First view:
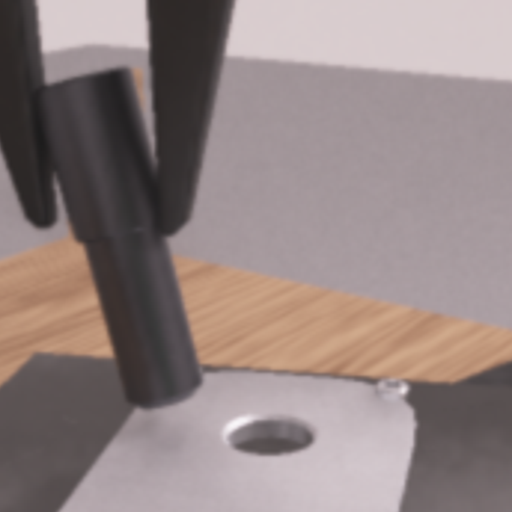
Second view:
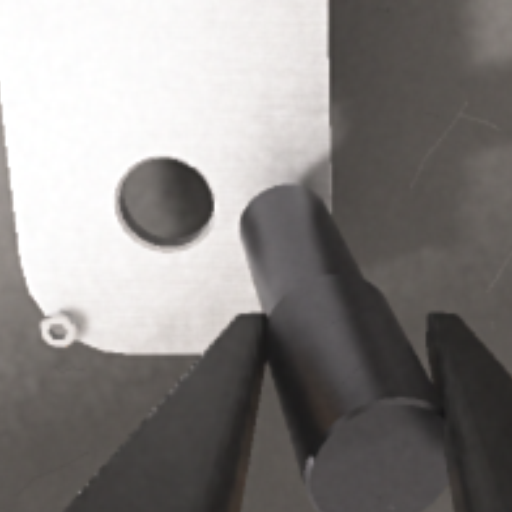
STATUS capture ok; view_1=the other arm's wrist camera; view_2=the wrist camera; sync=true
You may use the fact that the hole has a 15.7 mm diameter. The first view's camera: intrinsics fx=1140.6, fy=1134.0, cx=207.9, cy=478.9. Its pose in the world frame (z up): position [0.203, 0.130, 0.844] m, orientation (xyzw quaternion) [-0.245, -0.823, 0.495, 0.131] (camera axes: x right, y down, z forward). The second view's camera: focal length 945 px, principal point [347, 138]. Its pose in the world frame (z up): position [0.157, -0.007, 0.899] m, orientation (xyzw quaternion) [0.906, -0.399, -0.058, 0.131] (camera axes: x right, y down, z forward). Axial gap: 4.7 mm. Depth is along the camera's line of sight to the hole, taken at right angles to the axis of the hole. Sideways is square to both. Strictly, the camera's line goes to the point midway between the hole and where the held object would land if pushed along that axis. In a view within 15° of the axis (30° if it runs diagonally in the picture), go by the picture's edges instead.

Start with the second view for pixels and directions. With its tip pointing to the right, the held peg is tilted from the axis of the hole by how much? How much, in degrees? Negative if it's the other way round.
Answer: -15.7
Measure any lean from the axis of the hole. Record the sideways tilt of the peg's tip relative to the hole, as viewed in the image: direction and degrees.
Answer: Left, 15.7°
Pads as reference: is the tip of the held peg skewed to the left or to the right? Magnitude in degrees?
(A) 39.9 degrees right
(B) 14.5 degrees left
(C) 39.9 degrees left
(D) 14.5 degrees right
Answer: B
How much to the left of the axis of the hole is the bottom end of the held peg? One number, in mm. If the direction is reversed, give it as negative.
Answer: -18.7
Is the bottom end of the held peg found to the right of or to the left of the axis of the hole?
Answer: right
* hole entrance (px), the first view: [269, 434]
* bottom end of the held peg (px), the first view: [167, 399]
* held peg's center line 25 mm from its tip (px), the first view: [131, 266]
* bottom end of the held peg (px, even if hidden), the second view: [282, 221]
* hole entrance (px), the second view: [165, 204]
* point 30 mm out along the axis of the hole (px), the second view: [124, 283]
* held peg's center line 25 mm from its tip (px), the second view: [317, 304]
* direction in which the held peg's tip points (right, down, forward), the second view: [-0.25, -0.38, 0.89]
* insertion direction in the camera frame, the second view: [0.00, -0.28, 0.96]
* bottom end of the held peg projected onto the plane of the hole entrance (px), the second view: [284, 210]
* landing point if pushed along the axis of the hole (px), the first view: [168, 422]
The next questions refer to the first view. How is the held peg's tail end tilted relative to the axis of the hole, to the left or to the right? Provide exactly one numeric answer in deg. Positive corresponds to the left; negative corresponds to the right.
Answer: +12.3
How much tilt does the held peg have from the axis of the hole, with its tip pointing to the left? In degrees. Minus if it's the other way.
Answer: -12.3
